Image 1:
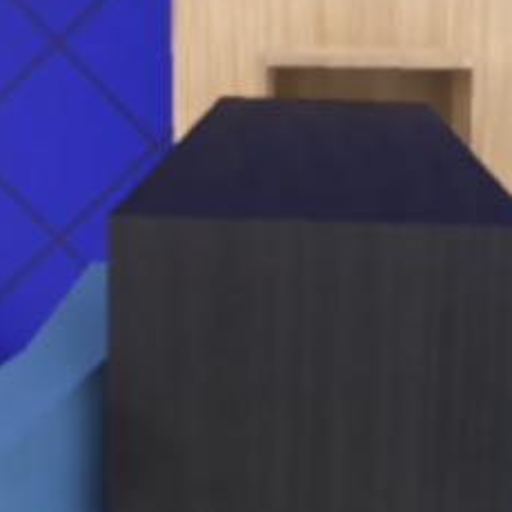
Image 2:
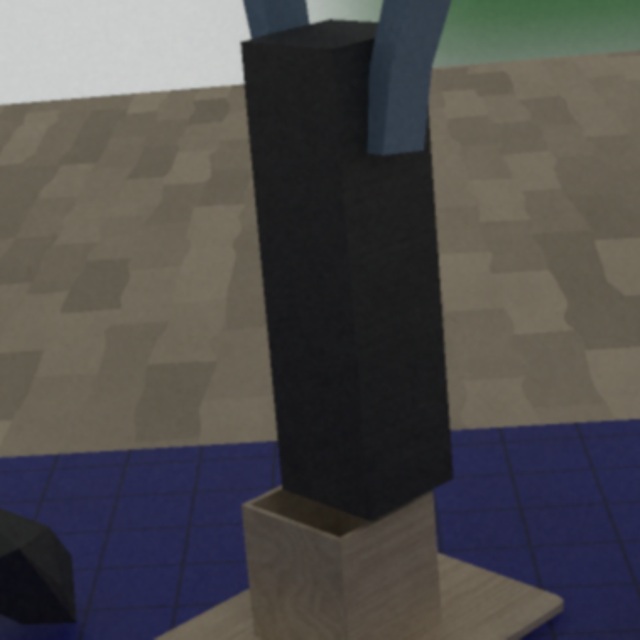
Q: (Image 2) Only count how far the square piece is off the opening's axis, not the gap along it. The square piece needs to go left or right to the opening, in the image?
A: Left
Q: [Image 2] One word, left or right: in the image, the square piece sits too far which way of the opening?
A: right
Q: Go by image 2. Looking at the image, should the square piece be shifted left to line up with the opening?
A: Yes
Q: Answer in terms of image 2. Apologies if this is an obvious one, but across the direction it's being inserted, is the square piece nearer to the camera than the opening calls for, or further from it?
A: nearer
